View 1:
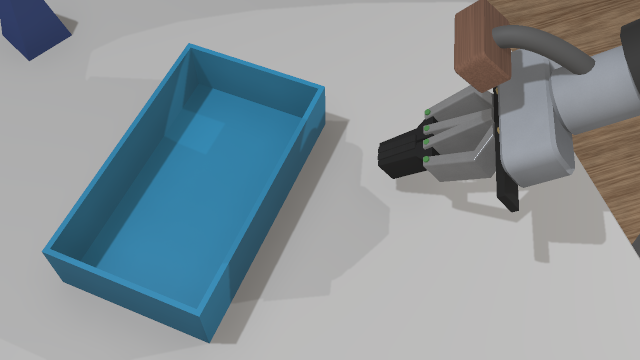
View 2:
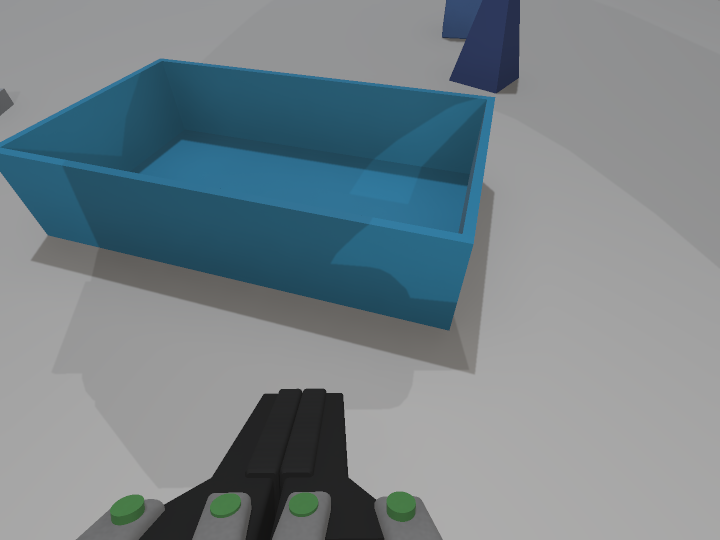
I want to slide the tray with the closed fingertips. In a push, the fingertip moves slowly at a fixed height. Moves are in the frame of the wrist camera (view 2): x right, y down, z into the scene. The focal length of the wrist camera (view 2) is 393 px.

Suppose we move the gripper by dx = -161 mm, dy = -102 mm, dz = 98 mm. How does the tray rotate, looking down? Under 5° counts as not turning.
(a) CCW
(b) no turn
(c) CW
c
